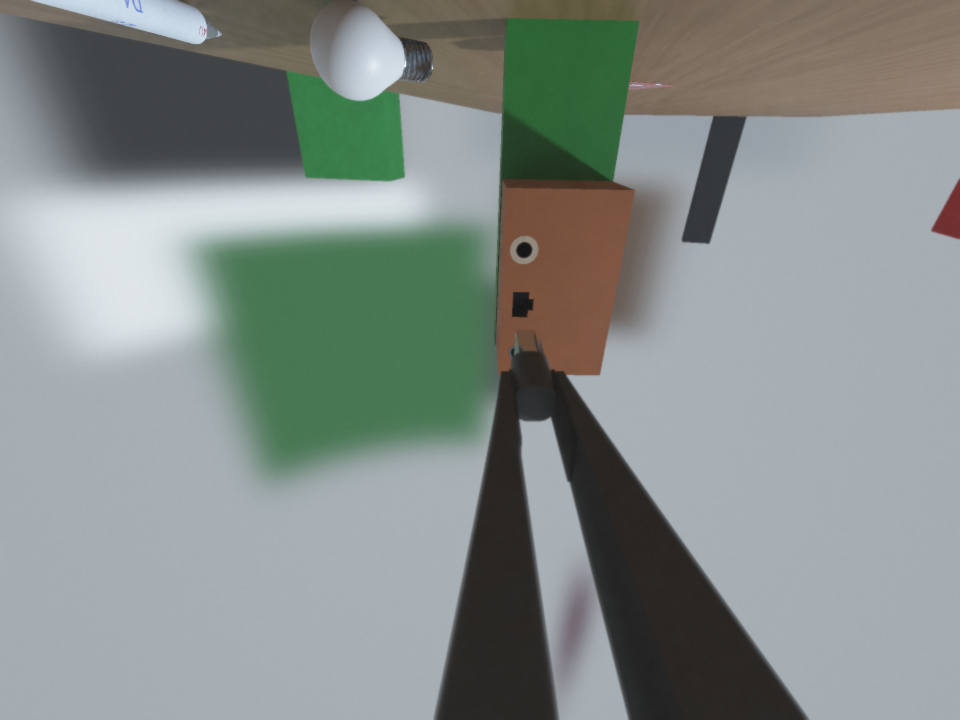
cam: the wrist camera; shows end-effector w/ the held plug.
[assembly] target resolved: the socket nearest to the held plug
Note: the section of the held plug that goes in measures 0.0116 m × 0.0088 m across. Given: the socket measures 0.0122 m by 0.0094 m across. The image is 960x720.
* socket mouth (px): [520, 304]
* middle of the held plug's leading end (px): [523, 344]
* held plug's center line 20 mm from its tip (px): [530, 377]
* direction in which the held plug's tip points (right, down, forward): [-0.01, -0.55, 0.84]
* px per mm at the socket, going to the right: 2.2
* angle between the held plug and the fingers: 5°
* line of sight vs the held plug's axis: 32°
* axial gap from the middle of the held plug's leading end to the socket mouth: 44.5 mm
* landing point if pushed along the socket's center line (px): [514, 298]
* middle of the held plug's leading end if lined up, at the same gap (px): [531, 351]

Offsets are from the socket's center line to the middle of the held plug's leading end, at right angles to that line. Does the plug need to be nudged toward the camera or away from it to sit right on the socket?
Away from it

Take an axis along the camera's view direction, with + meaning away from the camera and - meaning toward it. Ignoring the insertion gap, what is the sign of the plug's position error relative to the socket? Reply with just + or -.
-

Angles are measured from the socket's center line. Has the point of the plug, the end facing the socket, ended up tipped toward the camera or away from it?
Toward the camera

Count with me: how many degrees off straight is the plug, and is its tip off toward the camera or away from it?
4 degrees, toward the camera.
